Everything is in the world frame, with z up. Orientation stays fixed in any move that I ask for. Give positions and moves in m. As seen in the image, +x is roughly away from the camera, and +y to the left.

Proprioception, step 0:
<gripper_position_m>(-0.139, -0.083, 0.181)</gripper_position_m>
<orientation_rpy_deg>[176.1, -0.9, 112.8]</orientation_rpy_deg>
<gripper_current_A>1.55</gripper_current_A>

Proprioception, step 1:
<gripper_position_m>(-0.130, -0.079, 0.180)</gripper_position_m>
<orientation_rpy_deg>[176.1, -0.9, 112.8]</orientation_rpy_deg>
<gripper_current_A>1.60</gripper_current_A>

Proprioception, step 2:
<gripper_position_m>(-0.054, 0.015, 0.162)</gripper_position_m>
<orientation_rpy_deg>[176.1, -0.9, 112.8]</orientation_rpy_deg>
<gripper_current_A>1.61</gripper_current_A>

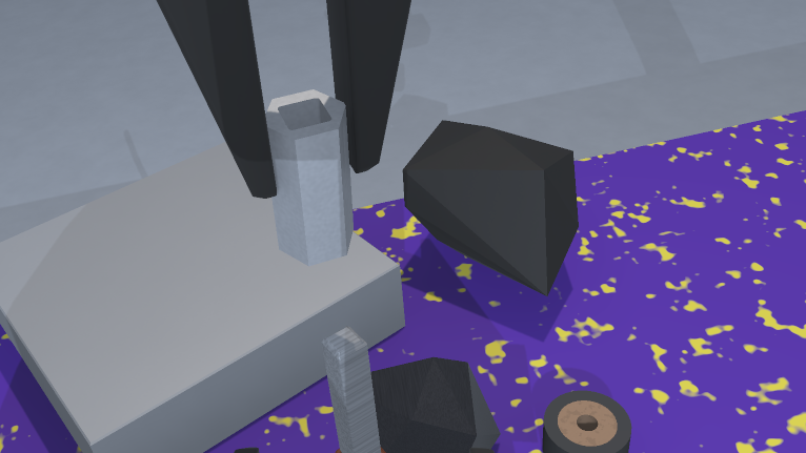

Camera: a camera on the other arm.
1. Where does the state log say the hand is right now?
(-0.054, 0.015, 0.162)
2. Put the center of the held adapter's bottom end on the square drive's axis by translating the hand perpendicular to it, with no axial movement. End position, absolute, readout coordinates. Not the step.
(-0.057, 0.013, 0.162)
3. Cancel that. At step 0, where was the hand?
(-0.139, -0.083, 0.181)
